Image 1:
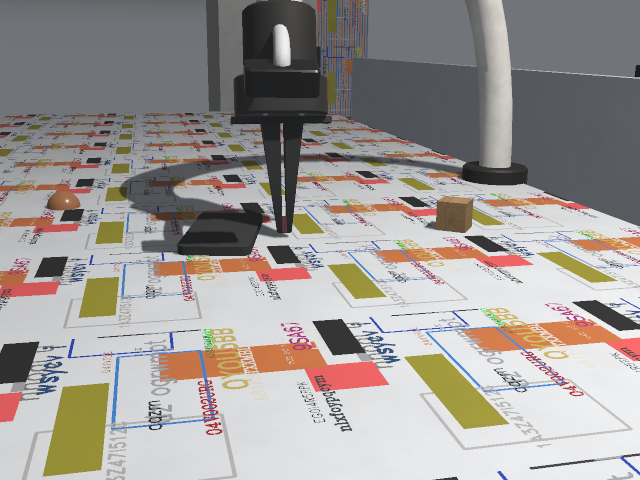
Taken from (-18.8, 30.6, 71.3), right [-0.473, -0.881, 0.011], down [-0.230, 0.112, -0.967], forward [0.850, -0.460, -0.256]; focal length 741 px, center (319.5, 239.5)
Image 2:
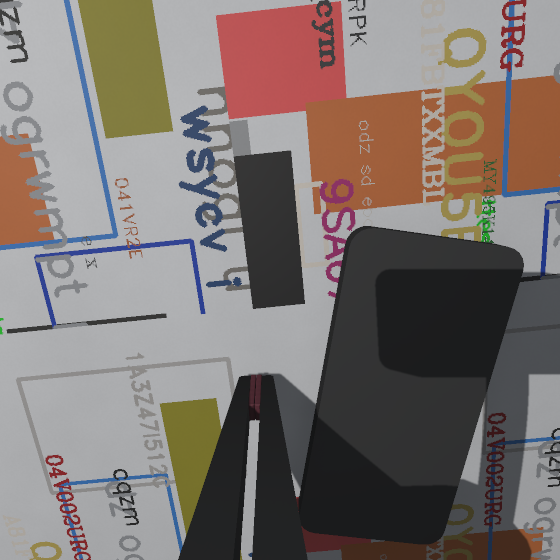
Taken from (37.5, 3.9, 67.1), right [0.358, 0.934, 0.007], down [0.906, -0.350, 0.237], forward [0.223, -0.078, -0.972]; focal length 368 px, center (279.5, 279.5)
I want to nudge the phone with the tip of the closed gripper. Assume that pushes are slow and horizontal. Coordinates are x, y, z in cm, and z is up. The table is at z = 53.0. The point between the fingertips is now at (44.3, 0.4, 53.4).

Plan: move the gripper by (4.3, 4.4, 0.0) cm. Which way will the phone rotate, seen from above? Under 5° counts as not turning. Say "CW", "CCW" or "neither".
CCW
